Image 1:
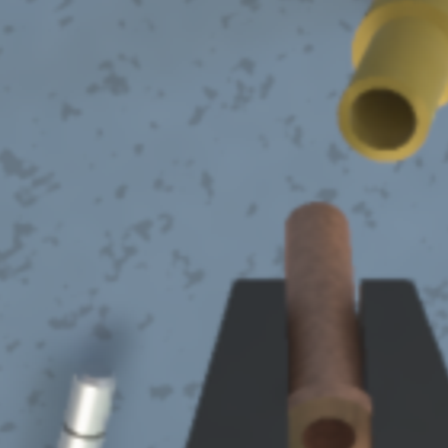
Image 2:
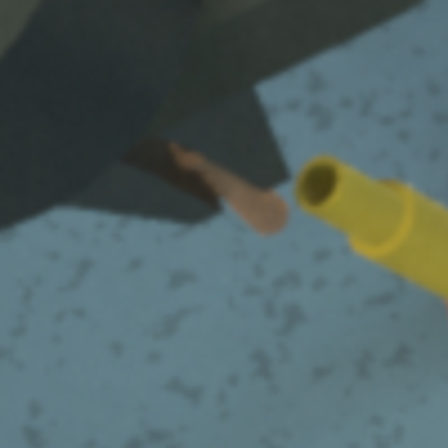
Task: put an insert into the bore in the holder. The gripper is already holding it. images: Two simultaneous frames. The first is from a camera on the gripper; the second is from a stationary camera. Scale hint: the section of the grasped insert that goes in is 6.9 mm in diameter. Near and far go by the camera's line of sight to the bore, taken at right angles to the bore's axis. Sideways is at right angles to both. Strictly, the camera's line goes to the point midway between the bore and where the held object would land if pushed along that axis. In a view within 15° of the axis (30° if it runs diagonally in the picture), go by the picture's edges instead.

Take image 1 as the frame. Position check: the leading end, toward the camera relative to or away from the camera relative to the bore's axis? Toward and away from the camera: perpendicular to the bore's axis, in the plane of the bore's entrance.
Away

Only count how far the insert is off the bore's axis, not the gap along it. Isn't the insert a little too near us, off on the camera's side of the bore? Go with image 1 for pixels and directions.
No

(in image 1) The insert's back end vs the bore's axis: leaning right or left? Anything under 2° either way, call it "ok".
Right

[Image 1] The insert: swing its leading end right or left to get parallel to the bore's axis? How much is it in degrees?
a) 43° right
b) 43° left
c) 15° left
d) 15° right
d

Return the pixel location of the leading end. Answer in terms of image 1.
(316, 229)

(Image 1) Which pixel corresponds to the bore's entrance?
(382, 119)

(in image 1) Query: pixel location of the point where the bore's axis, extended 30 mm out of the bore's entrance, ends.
(323, 253)

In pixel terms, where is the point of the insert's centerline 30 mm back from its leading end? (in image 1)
(327, 417)

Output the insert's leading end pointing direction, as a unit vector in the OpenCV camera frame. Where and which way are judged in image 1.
[0.00, -0.47, 0.88]

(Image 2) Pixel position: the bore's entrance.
(319, 184)

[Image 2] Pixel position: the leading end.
(269, 215)

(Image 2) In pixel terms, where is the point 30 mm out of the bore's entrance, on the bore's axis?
(209, 123)

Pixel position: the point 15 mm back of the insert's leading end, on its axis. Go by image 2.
(235, 181)

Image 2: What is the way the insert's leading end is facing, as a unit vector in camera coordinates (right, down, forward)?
[0.30, 0.39, 0.87]

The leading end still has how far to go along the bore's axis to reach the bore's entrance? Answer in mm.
11.5 mm

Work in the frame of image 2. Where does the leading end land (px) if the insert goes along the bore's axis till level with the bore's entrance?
(310, 237)

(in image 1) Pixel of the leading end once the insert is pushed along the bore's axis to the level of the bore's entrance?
(339, 180)
